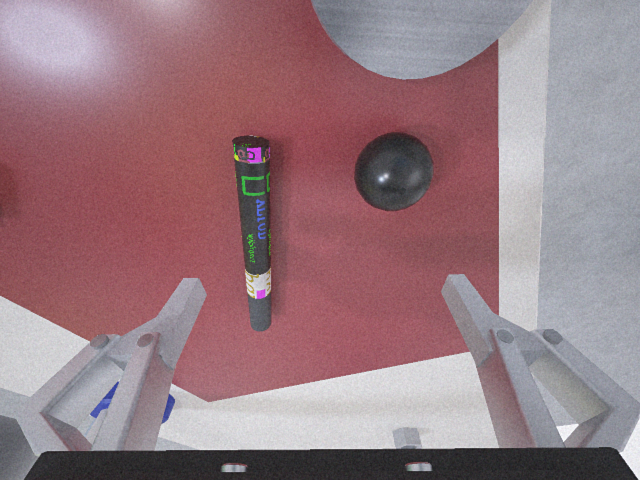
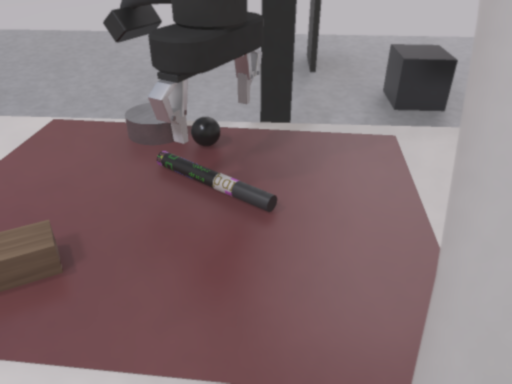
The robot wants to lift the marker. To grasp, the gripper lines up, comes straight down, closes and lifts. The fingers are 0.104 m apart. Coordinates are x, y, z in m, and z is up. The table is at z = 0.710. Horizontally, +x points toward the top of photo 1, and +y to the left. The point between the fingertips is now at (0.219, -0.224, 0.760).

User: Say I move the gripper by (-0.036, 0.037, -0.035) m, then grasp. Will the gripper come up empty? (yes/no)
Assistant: yes
